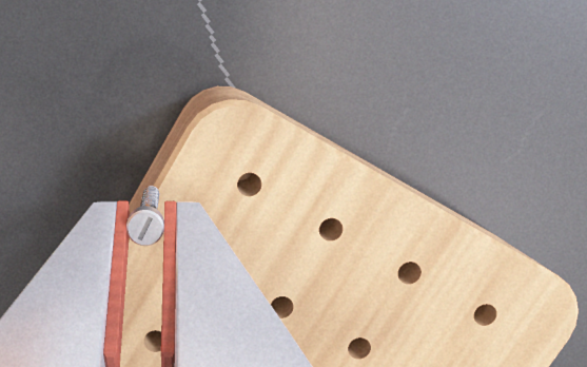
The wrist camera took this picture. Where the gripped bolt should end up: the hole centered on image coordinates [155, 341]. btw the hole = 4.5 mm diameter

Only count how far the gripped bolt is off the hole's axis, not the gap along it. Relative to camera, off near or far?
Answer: Near

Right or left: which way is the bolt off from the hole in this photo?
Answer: It's off to the left.

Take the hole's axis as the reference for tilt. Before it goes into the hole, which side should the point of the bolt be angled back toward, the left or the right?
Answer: It should be angled back toward the left.
